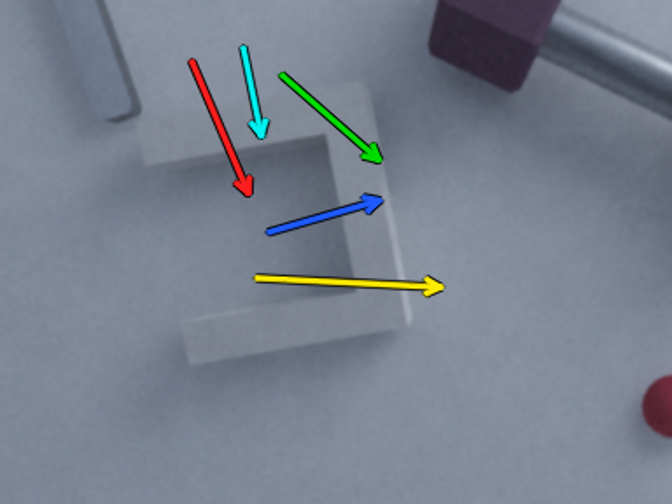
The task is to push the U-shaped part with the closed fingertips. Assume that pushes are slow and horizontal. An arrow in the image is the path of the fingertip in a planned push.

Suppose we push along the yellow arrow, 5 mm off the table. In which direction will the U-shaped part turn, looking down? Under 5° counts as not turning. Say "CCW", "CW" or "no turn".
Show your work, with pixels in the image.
The push goes from (256, 278) to (440, 287).
In the image, it goes mostly right.
The center of mass is at (304, 221). Projected to the push's height, it's at (308, 222).
The push's line passes below the center of mass.
Pushing right, below the center of mass, turns it counterclockwise.
Answer: CCW
